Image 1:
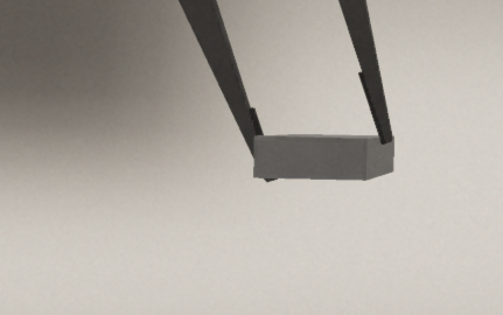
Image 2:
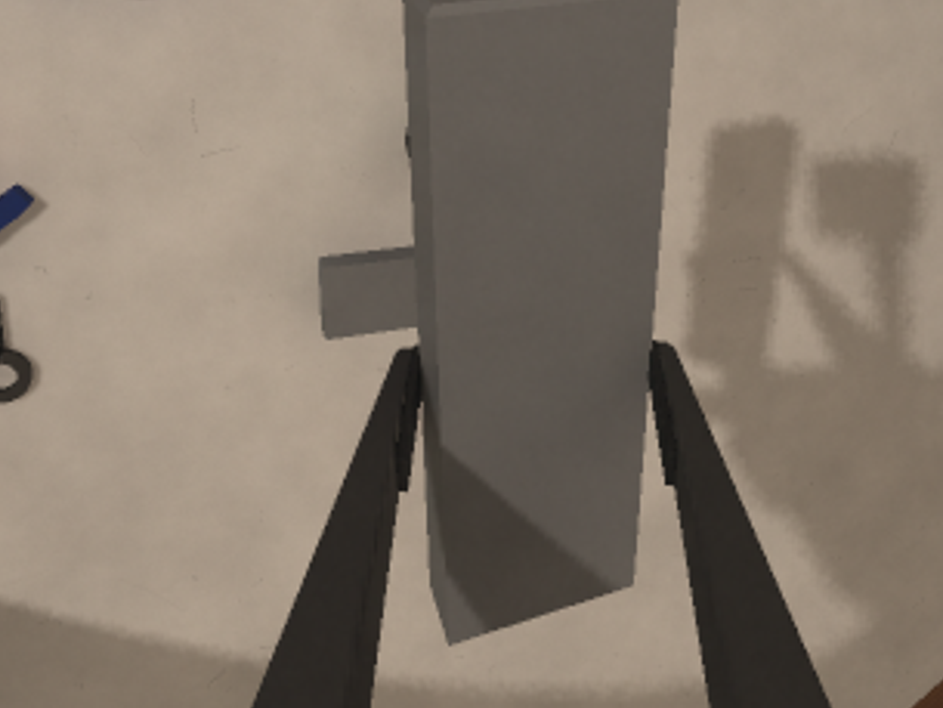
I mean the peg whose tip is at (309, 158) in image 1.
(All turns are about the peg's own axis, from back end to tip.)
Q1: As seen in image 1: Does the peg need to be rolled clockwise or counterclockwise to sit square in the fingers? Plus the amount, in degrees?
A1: Counterclockwise, 19°
